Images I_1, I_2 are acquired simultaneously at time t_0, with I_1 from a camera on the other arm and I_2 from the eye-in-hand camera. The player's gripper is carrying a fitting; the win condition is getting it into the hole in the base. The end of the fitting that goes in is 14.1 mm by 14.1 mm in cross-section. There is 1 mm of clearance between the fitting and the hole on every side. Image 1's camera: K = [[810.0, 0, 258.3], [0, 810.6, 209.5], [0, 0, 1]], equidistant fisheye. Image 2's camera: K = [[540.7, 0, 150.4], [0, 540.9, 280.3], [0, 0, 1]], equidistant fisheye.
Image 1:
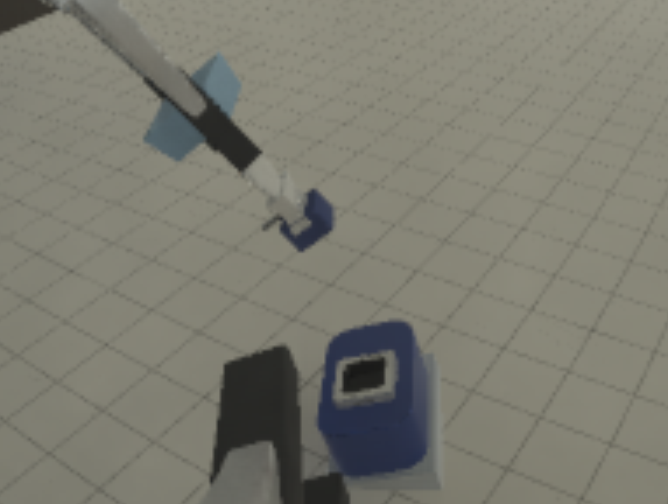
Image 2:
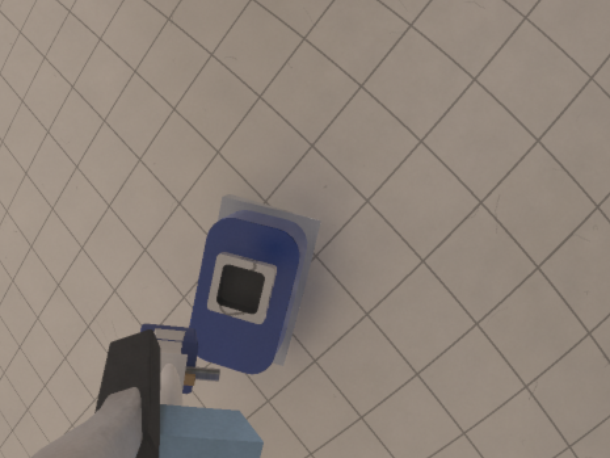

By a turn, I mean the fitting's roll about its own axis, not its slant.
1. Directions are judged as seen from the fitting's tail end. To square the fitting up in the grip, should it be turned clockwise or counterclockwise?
Counterclockwise

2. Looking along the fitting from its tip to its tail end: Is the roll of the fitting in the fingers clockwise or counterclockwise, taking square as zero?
Counterclockwise
